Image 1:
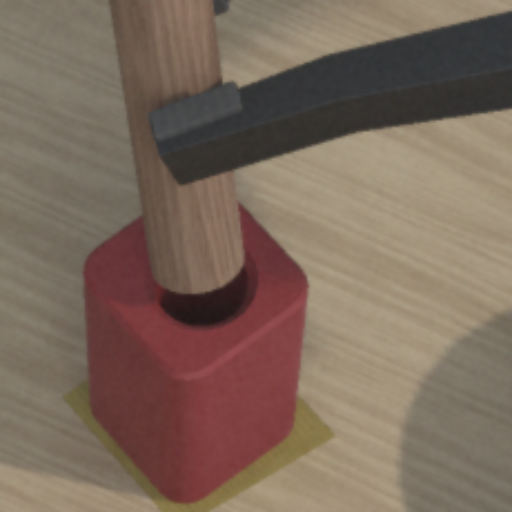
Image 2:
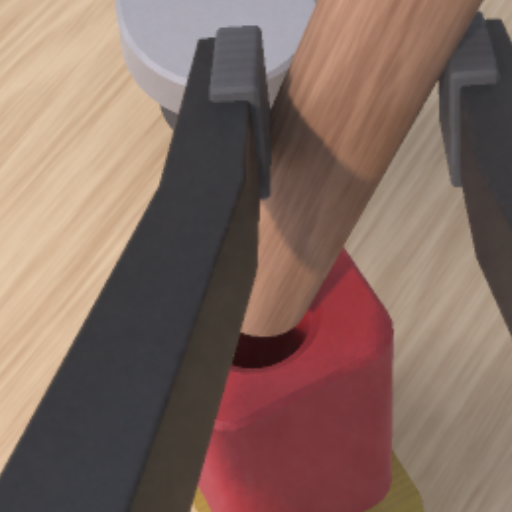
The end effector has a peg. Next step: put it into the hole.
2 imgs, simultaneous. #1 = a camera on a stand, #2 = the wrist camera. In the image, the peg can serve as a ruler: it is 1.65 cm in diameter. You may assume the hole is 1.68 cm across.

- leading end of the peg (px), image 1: x=197, y=262
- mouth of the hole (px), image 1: x=201, y=280
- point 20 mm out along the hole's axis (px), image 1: x=203, y=224
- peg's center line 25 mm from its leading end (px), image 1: x=181, y=152
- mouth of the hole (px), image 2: x=254, y=313
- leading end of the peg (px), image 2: x=254, y=288
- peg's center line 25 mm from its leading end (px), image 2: x=307, y=182
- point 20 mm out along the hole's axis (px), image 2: x=241, y=237
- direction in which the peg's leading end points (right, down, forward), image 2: [-0.33, 0.61, 0.72]
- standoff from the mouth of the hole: 5.9 mm
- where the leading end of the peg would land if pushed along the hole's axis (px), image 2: x=258, y=309
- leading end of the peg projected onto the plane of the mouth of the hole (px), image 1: x=196, y=278
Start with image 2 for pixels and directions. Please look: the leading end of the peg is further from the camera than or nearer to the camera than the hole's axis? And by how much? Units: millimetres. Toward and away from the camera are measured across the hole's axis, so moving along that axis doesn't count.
further, 0.6 mm
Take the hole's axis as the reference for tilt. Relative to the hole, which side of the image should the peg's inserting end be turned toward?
Right
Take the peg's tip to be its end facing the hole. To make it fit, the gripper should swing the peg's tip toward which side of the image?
Right
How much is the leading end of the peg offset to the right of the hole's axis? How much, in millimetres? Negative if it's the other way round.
0.7
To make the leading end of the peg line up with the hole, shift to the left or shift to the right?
left
